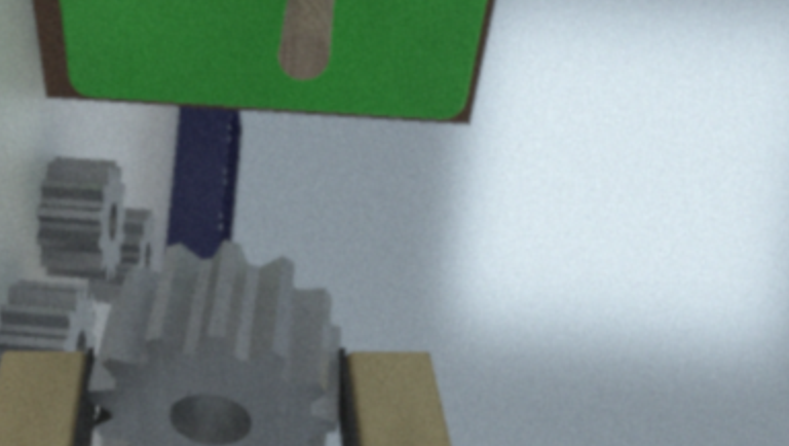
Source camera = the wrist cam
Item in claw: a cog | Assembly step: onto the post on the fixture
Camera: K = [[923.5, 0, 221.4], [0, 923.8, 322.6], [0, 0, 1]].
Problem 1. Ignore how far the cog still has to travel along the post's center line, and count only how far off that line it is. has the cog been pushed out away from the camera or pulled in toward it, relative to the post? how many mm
pushed out away from the camera, 14.5 mm
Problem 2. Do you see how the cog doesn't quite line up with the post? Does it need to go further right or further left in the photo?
It needs to go further right.
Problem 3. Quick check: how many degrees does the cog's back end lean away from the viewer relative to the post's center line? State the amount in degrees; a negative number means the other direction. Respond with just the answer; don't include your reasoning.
3.6
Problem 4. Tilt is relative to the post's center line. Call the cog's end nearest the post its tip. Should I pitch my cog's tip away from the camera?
Yes.
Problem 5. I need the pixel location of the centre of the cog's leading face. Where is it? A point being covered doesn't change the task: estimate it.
(225, 327)
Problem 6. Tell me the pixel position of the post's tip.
(303, 56)
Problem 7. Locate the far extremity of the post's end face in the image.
(299, 79)
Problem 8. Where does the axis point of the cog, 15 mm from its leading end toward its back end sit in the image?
(213, 398)
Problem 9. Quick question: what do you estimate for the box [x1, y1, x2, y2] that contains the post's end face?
[278, 32, 329, 79]
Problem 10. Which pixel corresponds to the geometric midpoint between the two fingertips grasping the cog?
(216, 367)
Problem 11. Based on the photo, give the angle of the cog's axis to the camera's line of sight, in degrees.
47.3°
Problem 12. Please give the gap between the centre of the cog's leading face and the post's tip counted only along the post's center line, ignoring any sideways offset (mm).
68.7 mm
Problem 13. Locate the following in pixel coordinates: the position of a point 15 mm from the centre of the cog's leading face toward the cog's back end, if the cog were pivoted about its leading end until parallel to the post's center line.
(213, 394)
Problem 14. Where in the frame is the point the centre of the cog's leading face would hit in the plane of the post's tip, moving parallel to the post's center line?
(262, 112)
